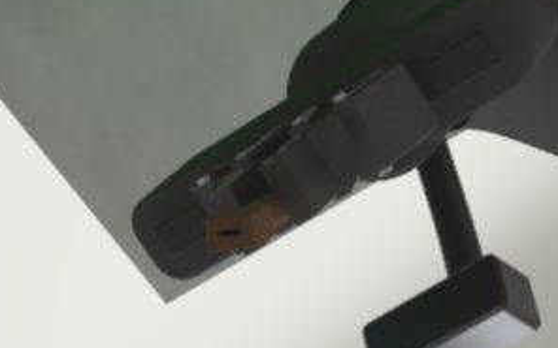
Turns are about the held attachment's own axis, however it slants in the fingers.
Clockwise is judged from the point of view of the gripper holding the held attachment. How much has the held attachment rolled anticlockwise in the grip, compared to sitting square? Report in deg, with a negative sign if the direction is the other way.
+23
